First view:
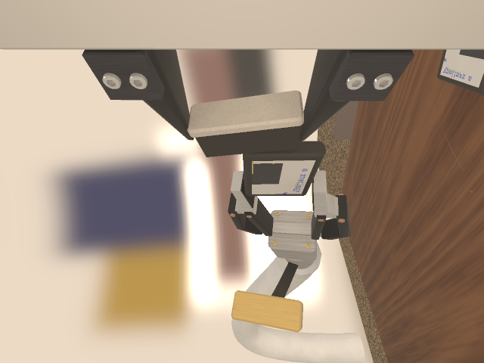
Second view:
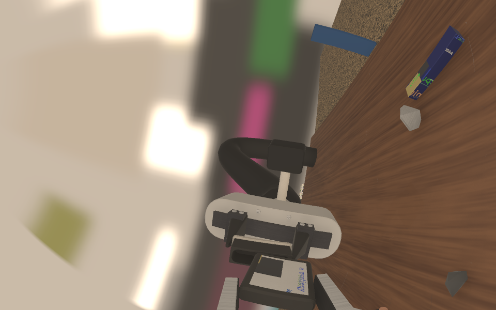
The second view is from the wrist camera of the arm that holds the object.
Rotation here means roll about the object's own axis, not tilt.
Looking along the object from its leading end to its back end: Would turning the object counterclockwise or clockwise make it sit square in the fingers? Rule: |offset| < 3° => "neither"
Clockwise

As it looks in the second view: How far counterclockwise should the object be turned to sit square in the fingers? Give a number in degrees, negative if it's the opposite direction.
8
